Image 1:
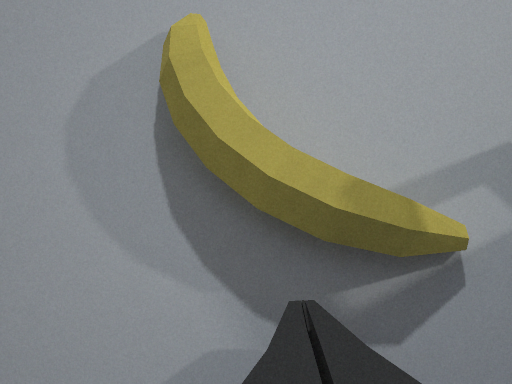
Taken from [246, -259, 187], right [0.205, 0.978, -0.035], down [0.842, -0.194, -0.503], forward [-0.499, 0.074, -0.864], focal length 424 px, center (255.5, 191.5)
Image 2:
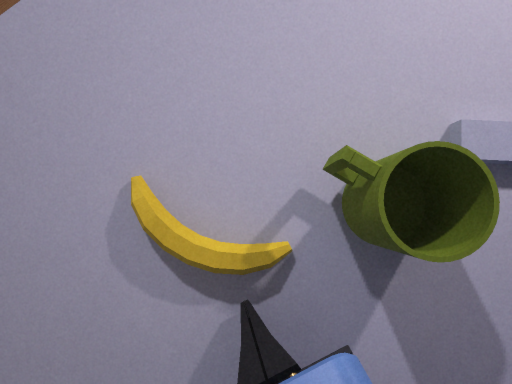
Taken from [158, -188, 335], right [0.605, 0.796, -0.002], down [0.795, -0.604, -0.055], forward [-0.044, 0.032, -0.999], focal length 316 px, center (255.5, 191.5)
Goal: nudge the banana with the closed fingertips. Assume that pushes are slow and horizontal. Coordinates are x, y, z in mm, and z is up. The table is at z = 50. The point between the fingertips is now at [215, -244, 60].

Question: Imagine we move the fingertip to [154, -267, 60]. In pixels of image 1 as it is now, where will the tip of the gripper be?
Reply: [194, 158]

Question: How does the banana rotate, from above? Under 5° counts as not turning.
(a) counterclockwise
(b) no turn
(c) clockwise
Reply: b
